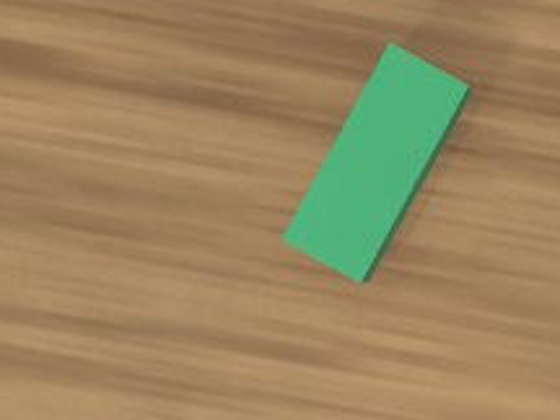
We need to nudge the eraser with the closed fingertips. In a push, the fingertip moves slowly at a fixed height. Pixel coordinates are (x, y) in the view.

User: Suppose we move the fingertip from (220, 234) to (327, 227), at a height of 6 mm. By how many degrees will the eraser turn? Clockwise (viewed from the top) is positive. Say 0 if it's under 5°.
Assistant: -28
